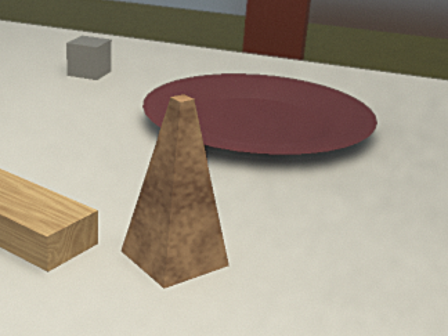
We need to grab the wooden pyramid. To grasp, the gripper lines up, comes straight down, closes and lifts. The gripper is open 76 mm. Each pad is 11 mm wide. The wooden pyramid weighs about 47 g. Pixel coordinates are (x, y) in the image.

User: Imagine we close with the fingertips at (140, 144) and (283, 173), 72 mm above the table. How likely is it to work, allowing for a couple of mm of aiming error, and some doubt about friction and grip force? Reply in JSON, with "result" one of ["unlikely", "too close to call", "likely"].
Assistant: {"result": "unlikely"}
